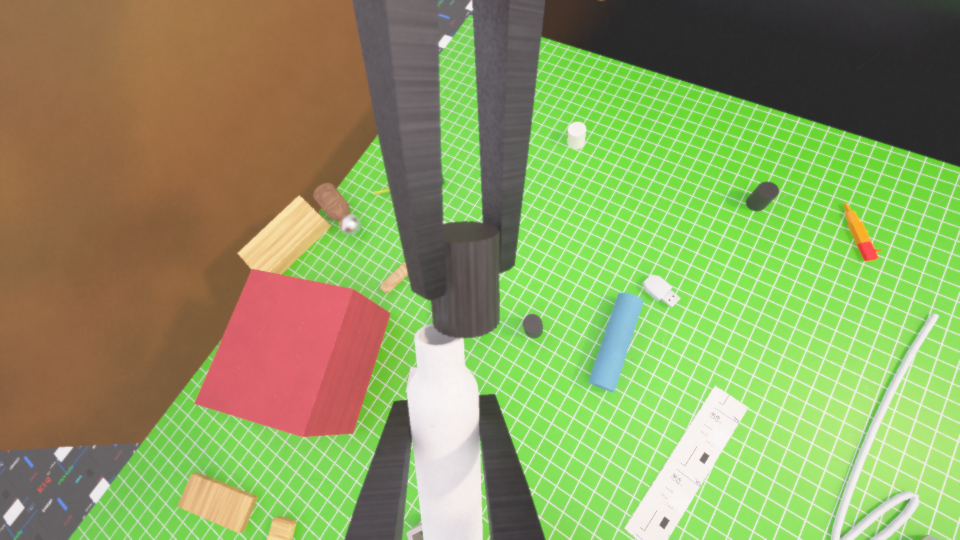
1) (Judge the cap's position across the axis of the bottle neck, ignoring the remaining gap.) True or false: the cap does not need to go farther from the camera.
True

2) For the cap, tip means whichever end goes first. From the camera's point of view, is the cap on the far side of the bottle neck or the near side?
The far side

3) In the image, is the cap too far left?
No

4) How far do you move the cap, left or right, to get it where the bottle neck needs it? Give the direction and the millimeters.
7.5 mm left

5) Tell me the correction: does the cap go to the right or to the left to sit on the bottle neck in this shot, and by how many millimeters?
To the left, 7.5 millimeters
